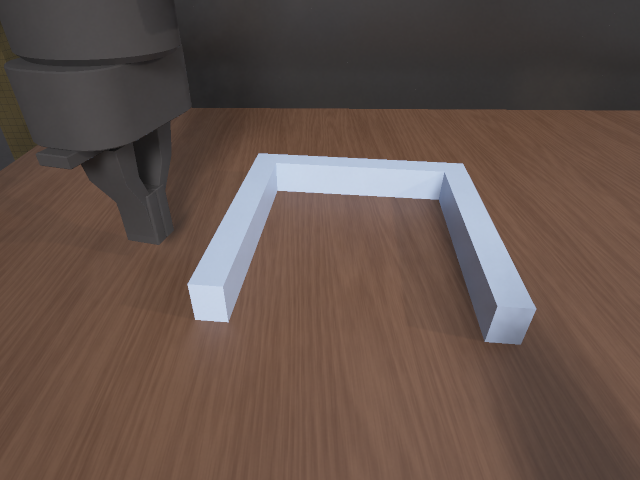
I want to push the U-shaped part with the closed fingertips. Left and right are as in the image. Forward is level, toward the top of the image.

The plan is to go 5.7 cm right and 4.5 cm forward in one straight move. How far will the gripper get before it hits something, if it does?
About 4.5 cm
